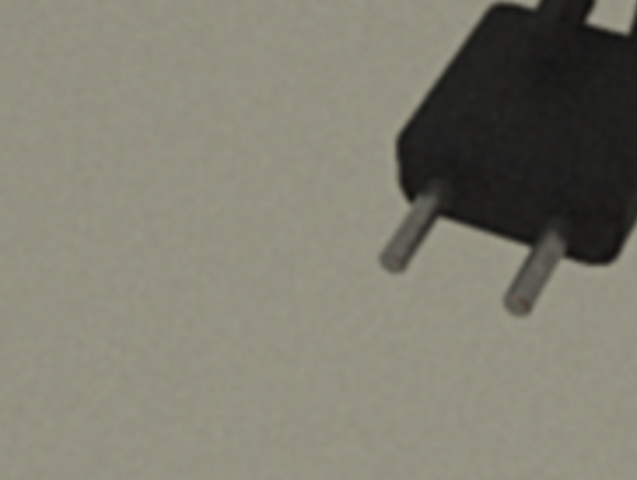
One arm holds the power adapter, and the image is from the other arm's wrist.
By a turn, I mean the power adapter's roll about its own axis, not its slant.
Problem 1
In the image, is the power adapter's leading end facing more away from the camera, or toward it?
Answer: Toward
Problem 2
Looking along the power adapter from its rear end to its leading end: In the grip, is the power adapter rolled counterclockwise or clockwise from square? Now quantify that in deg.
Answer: 18° counterclockwise
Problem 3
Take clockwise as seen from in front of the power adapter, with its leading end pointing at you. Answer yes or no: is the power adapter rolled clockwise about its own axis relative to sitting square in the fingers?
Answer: Yes
